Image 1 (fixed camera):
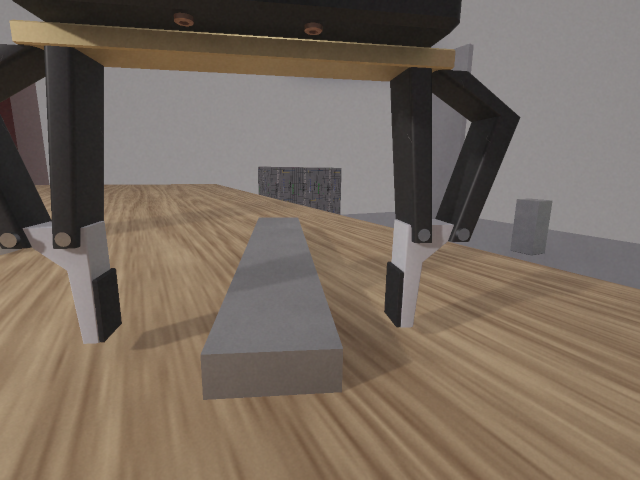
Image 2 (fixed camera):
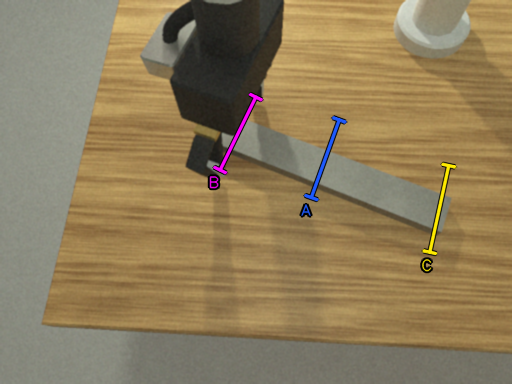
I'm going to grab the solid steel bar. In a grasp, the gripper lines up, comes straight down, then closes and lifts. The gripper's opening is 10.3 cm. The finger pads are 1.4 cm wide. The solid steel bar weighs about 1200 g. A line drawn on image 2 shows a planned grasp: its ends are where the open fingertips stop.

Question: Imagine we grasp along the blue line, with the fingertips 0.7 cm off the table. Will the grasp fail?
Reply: No
